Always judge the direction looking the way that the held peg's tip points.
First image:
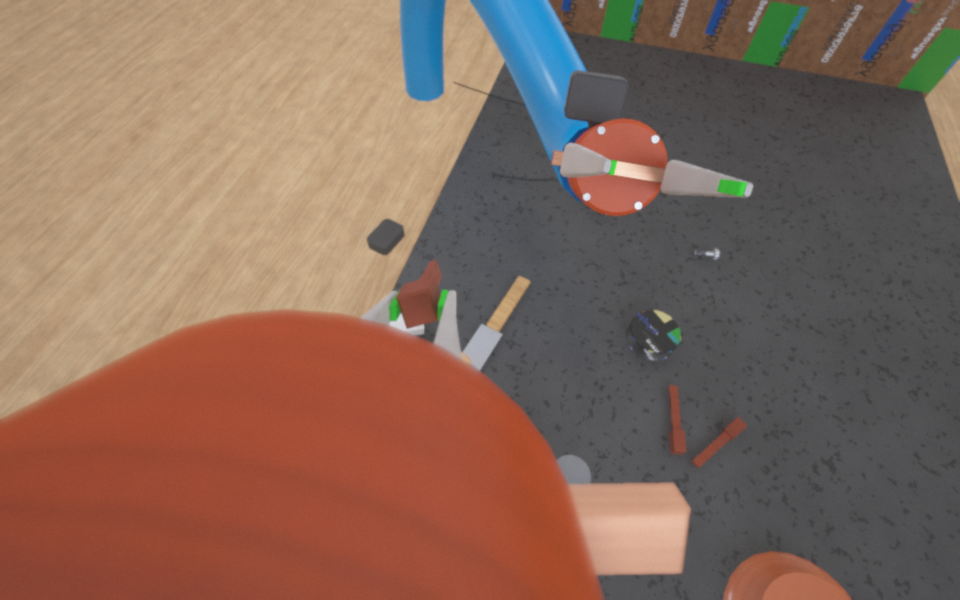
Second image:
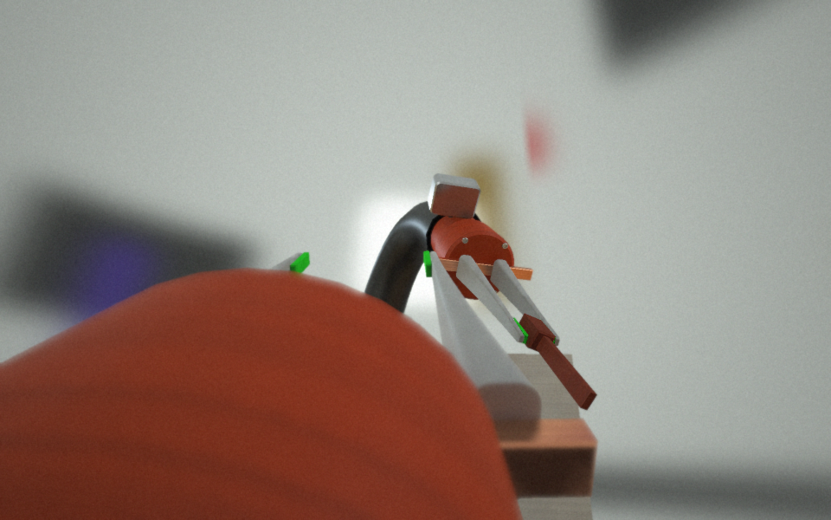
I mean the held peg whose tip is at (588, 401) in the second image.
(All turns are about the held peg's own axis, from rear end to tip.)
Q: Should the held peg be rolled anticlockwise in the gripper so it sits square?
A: no
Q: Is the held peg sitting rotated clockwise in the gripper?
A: no
